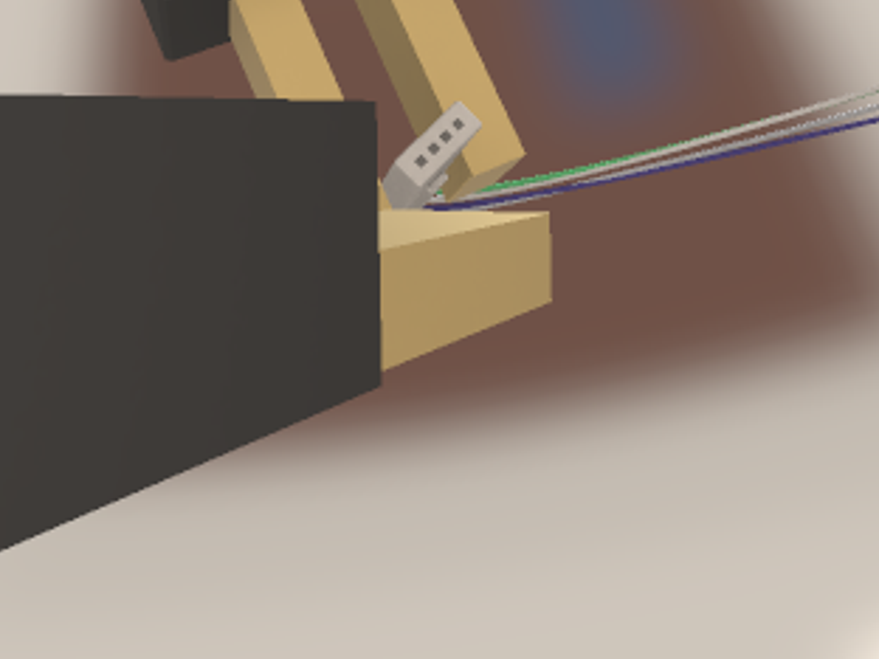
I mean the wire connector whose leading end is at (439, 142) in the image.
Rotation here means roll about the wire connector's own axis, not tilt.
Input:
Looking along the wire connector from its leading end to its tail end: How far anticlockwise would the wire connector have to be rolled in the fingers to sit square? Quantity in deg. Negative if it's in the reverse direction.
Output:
-22
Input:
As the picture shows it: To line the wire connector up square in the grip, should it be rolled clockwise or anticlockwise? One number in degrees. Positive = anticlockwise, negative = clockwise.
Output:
-22
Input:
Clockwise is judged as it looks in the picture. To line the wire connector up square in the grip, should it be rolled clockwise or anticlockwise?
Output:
Clockwise
